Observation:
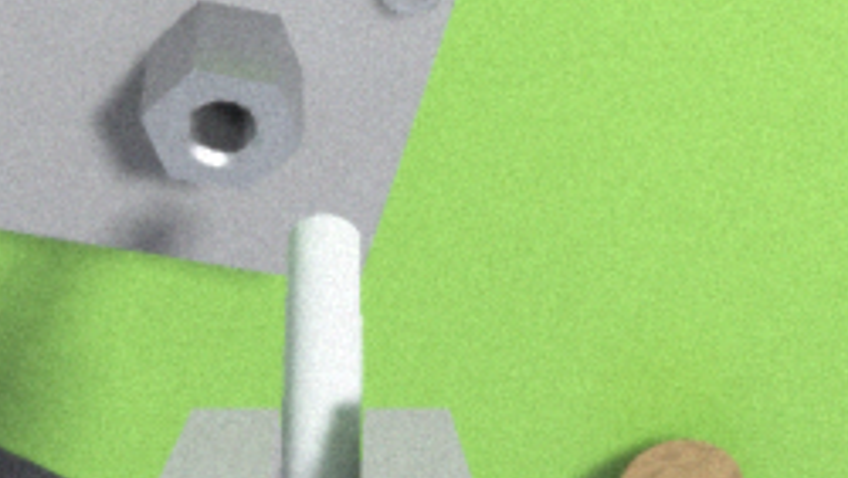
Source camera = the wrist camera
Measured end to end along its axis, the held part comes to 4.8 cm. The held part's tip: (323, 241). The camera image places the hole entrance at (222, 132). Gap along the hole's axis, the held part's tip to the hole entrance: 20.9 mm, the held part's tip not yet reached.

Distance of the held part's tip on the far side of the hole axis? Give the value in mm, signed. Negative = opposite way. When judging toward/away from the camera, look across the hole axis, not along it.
-4.2

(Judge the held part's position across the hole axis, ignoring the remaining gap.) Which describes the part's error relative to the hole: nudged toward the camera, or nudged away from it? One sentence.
It's nudged toward the camera.

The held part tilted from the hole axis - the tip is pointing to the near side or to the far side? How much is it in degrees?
Near side, 1°

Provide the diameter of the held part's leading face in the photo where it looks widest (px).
72 px

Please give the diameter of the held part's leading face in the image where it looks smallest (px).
51 px

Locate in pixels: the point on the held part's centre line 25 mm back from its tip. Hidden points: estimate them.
(321, 445)

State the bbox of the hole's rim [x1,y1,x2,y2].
[187, 105, 256, 158]

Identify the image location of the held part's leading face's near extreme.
(325, 215)

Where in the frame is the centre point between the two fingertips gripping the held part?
(324, 446)

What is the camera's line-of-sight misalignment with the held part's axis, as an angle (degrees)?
45°

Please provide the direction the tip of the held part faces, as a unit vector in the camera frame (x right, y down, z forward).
[-0.03, -0.70, 0.71]

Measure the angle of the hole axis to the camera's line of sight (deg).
40°

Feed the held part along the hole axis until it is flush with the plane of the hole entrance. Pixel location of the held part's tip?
(324, 105)

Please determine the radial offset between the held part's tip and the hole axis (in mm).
11.4 mm
